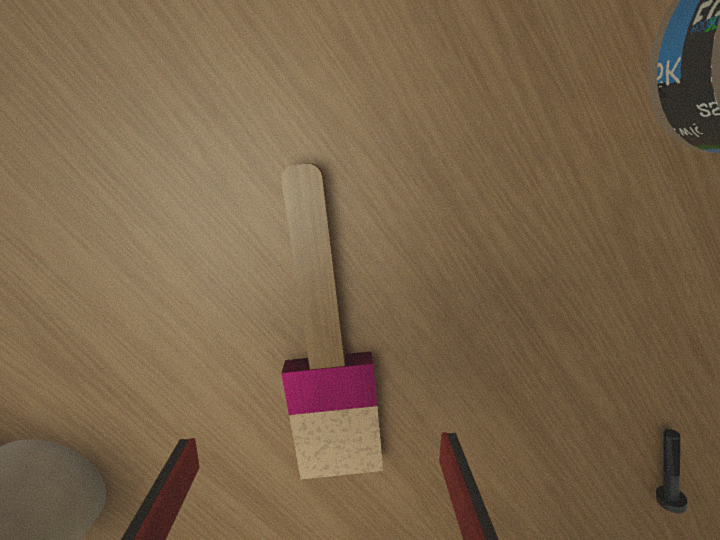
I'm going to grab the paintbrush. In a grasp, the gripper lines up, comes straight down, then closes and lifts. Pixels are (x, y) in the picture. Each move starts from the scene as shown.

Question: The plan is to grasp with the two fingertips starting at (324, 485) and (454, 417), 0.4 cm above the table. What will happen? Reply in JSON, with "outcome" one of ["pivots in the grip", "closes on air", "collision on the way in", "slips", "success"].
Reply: {"outcome": "slips"}

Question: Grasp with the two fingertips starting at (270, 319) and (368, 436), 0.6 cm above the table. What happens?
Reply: A finger hits the paintbrush on the way in.

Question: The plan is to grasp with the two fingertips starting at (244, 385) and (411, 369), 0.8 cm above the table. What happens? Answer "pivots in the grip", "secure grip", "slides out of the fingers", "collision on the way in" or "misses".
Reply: secure grip

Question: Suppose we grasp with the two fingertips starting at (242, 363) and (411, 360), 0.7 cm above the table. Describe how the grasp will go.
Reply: It's held firmly, and lifts cleanly.

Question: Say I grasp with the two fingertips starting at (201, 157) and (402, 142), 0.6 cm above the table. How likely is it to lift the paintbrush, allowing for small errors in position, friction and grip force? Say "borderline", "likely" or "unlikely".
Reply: unlikely

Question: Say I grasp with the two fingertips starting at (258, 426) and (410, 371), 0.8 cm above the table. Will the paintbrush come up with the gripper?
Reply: Yes

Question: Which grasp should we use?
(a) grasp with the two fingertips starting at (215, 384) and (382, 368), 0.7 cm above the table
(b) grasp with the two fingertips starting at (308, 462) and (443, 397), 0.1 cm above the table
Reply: (a)

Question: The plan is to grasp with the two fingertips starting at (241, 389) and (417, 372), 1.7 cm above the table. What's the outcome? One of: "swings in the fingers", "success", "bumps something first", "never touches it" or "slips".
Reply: never touches it

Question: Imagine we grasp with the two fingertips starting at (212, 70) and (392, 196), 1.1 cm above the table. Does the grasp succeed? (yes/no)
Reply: no
